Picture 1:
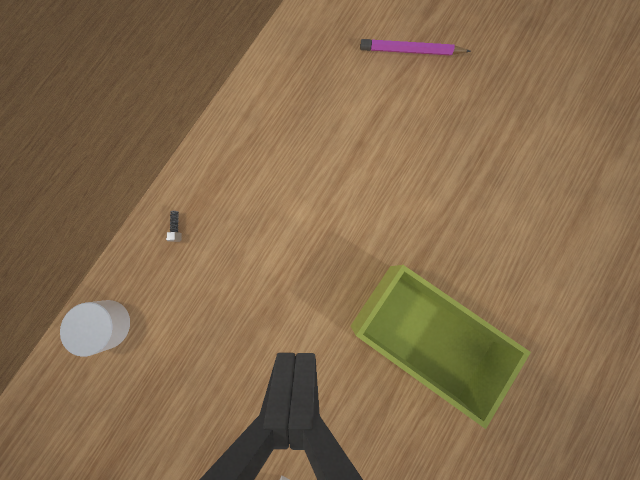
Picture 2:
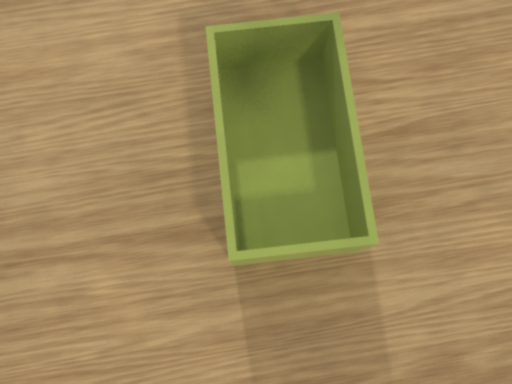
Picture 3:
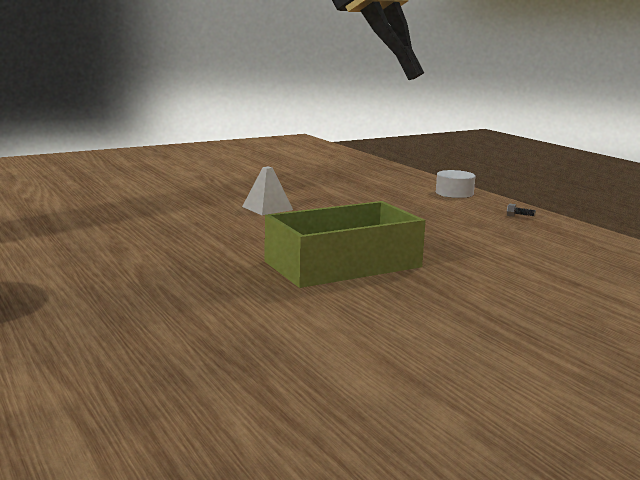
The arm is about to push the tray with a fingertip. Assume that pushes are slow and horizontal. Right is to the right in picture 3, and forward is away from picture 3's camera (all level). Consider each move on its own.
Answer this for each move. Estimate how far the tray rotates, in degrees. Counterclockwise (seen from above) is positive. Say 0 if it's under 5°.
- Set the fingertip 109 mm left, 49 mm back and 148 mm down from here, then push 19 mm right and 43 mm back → 24
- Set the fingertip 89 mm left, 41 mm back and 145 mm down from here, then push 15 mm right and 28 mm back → 0
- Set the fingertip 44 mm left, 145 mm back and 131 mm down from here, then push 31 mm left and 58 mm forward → -29
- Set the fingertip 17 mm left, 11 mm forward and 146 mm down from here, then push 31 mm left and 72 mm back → -20
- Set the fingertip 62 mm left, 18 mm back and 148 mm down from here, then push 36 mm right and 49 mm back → -29
